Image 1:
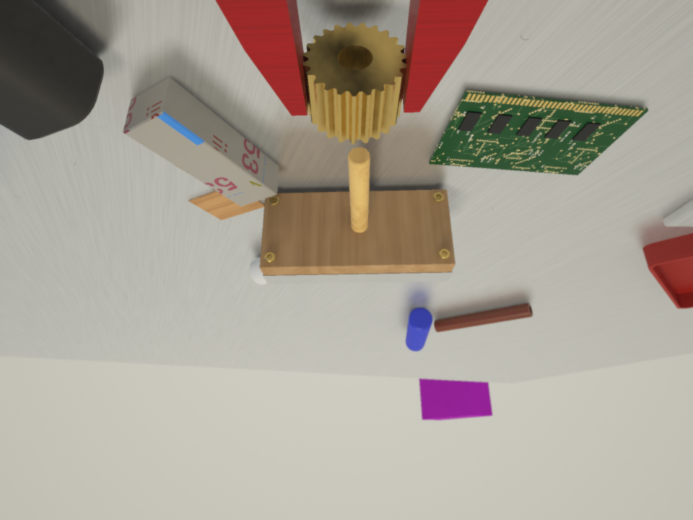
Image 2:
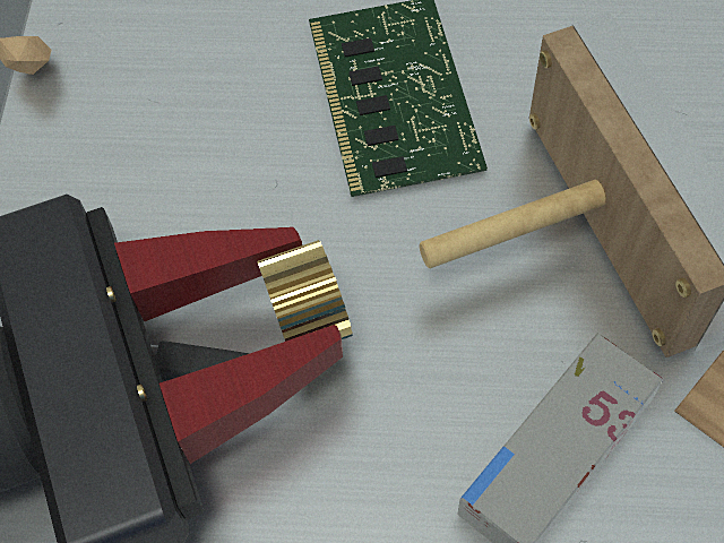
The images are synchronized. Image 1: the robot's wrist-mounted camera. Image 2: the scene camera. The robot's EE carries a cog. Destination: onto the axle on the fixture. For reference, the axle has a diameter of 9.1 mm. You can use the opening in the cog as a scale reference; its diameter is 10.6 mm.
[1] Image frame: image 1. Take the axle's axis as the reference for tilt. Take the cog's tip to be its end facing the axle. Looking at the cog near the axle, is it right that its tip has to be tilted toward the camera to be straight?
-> No

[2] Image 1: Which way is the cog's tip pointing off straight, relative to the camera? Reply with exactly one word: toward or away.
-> toward

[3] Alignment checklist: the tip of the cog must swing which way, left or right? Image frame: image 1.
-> right

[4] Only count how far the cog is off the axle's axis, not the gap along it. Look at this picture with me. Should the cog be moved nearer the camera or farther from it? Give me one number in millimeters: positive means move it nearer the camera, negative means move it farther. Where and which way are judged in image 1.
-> -2.7 mm

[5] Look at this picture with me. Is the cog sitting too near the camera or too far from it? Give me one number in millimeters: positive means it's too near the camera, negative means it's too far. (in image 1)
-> +2.7 mm

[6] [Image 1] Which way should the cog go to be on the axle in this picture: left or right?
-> right

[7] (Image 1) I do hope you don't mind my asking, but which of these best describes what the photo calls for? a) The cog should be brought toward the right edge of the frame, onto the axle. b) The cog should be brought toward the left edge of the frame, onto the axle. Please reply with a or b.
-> a

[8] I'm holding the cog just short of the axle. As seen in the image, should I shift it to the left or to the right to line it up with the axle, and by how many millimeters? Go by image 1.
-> To the right, 1.5 mm
